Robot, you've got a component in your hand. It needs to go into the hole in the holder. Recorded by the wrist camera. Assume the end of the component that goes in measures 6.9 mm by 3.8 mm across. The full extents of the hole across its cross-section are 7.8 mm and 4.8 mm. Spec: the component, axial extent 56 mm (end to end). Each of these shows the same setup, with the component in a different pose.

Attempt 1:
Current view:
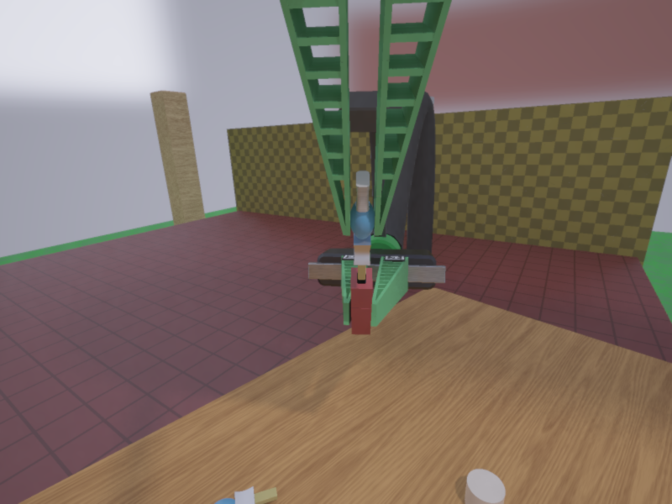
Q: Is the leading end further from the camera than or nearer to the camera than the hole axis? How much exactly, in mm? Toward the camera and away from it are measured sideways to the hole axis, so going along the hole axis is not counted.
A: 0 mm
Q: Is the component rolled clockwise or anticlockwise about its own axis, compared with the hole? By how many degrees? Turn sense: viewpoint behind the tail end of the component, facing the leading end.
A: 0°
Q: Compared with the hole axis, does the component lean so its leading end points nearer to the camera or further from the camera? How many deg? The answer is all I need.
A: 0°
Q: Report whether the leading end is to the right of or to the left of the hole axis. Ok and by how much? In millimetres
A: 0 mm
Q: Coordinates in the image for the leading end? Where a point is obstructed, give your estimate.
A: [361, 274]
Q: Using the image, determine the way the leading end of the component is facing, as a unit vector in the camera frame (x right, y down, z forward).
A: [0.05, 0.70, 0.71]

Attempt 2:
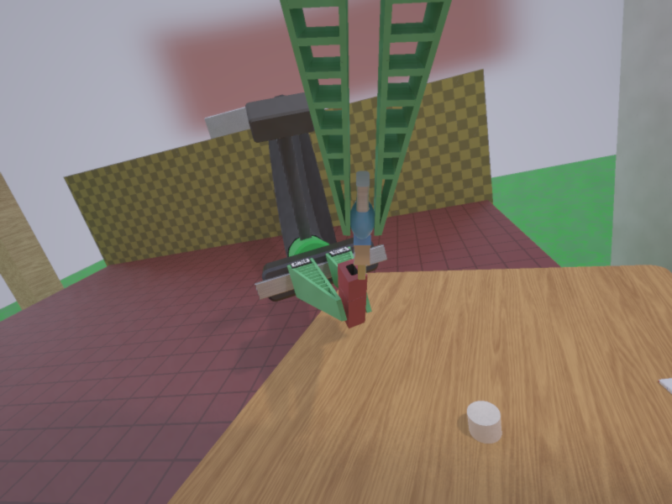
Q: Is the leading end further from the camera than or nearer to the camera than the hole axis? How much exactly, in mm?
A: 6 mm nearer
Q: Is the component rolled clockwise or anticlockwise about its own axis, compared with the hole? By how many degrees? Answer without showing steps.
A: 26° clockwise
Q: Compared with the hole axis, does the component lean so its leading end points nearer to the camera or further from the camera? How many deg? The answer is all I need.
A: 1° further
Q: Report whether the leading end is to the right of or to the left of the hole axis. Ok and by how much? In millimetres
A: 5 mm right
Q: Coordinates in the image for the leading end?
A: [361, 274]
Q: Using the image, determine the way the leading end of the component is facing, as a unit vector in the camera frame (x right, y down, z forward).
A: [0.05, 0.70, 0.71]

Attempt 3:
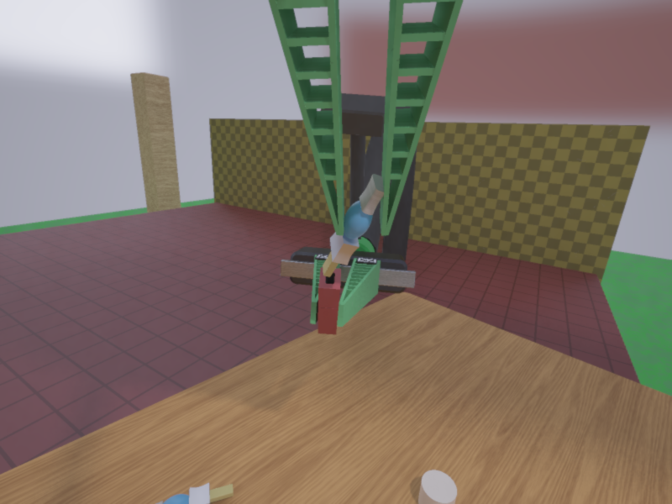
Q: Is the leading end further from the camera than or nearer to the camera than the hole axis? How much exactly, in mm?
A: 1 mm nearer
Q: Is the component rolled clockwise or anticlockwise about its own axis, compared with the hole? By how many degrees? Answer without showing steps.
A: 8° anticlockwise
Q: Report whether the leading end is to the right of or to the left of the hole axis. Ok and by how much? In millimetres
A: 2 mm left
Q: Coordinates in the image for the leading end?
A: [326, 271]
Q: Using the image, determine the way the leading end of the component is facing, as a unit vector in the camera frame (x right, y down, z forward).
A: [-0.39, 0.64, 0.66]

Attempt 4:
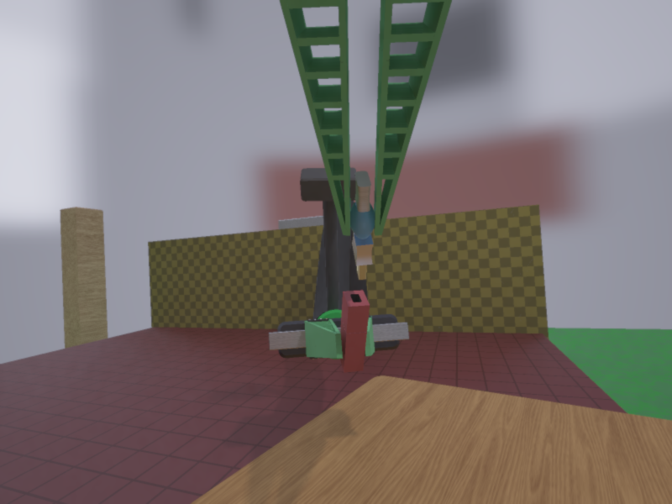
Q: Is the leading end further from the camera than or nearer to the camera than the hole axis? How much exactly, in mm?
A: 3 mm further
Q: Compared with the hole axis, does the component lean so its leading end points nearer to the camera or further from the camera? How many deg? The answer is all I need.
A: 21° further
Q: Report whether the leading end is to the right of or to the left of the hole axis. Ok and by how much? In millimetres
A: 2 mm right
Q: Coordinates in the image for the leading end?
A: [361, 274]
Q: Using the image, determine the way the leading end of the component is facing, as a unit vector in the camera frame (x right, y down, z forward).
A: [0.05, 0.70, 0.71]

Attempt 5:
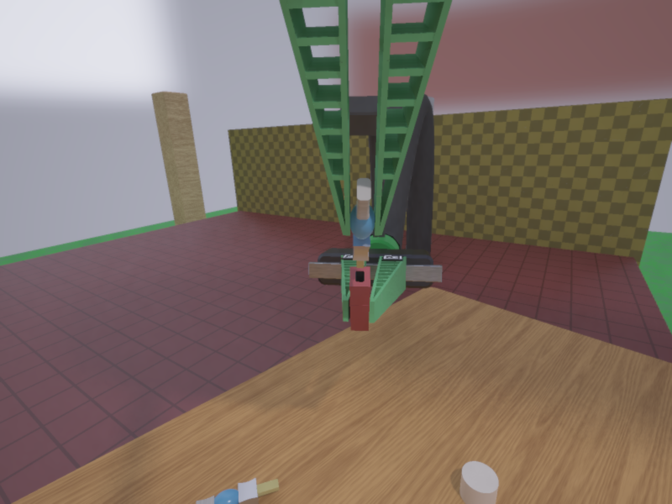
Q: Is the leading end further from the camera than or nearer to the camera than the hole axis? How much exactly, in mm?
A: 1 mm further
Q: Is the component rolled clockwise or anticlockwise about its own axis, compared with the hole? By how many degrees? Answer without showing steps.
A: 0°
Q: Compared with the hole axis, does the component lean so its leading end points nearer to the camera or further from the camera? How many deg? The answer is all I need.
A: 14° further
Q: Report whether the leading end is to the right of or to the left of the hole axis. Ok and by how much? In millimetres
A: 0 mm
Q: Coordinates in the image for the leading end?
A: [360, 262]
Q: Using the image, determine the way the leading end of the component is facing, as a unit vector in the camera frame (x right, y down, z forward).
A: [0.03, 0.51, 0.86]

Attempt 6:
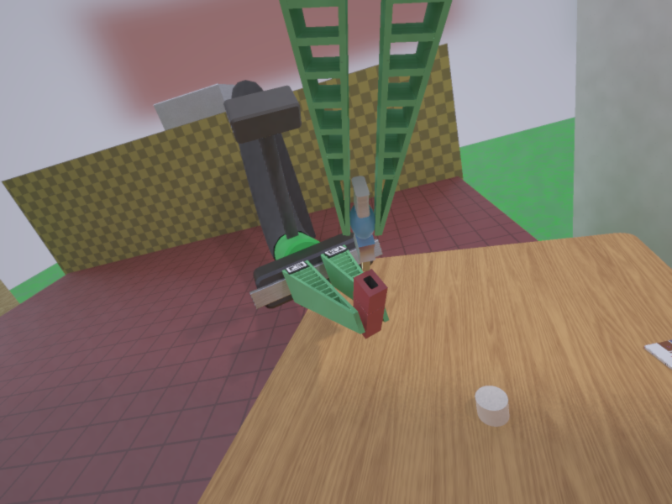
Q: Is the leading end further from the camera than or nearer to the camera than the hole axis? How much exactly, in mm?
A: 10 mm further
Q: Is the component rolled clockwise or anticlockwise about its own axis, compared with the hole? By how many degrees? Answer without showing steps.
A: 21° clockwise
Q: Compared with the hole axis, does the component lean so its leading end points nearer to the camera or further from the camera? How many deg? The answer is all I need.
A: 8° further
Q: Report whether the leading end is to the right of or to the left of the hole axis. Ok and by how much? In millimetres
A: 3 mm left
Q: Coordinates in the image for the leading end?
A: [365, 265]
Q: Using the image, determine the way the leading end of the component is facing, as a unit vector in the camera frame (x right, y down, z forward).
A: [0.10, 0.56, 0.82]

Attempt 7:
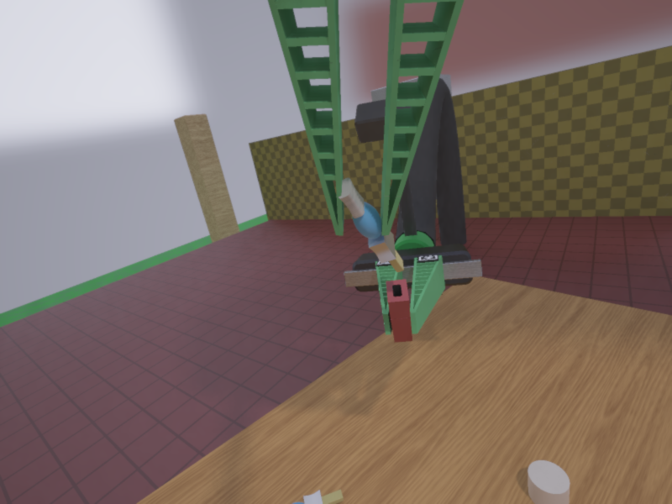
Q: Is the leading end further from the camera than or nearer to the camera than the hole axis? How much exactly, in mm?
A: 2 mm further
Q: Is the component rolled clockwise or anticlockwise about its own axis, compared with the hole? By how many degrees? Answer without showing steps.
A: 1° clockwise
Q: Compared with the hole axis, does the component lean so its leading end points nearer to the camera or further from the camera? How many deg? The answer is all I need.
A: 3° further
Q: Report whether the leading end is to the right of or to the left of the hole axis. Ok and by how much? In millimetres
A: 3 mm right
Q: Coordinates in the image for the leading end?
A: [399, 266]
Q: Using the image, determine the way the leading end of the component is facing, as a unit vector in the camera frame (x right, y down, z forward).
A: [0.50, 0.57, 0.65]

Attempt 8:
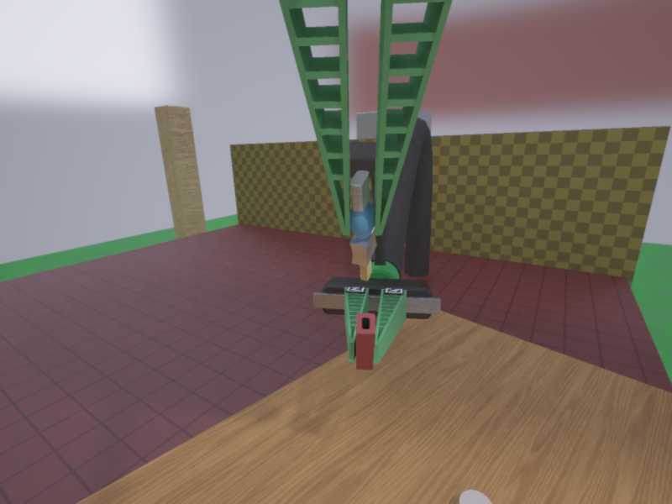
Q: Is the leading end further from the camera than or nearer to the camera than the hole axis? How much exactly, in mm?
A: 1 mm further
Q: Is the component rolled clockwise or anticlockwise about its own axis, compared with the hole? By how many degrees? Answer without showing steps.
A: 19° clockwise
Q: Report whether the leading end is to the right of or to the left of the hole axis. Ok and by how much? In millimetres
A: 1 mm left
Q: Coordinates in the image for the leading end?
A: [366, 275]
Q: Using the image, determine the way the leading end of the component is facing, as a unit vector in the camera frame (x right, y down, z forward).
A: [0.11, 0.71, 0.69]
